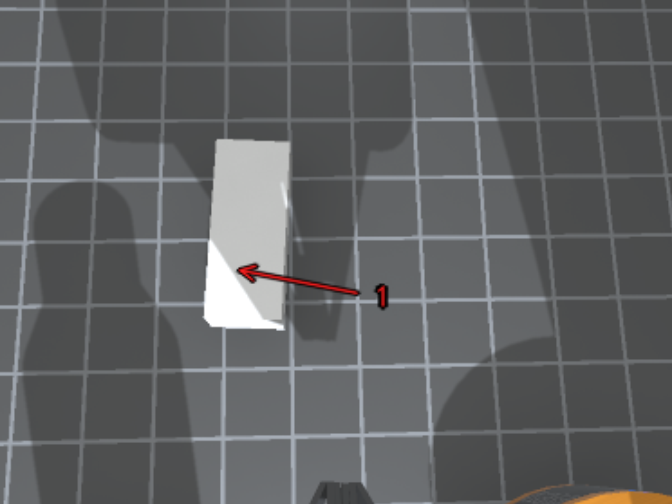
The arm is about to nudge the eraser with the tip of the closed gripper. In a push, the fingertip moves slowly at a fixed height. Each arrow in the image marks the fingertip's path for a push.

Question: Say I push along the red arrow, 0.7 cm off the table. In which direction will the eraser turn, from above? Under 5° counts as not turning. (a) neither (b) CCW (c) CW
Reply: c
